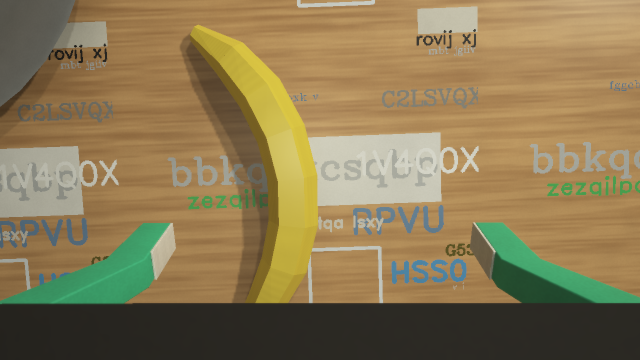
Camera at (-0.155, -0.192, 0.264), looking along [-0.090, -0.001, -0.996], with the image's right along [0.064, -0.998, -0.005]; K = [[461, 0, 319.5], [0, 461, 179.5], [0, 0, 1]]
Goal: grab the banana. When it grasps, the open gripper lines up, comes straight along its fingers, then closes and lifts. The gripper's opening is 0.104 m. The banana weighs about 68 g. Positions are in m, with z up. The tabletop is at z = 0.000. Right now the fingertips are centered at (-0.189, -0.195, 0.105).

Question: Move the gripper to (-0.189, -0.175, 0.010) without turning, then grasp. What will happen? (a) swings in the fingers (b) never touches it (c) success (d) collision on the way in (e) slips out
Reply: c

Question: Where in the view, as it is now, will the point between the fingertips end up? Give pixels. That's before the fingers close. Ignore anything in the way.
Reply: (286, 197)

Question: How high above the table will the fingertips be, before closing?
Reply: 0.010 m

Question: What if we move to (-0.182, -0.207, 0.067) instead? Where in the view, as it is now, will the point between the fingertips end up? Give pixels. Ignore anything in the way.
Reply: (352, 204)

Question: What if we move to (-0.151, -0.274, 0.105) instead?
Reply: (559, 142)

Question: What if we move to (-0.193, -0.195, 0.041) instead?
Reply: (321, 215)

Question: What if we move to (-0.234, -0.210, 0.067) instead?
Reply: (350, 319)

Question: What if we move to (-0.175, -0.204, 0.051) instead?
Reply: (344, 184)

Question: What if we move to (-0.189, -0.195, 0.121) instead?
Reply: (322, 246)

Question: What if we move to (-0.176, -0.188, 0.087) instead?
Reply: (307, 191)
